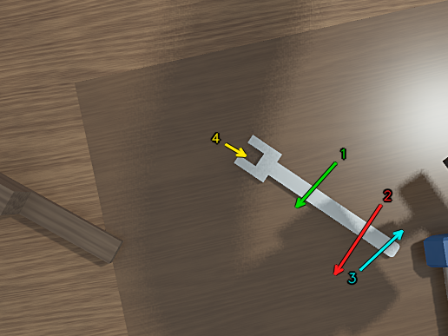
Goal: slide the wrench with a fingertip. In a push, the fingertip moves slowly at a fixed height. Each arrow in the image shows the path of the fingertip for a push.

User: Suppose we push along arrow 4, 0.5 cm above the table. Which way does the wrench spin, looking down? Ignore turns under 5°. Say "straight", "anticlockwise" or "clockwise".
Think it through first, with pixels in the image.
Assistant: The push goes from (226, 144) to (244, 155).
In the image, it goes mostly right.
The center of mass is at (312, 195).
The push's line passes through the center of mass.
Pushing right, through the center of mass, slides it with almost no turn.
Answer: straight
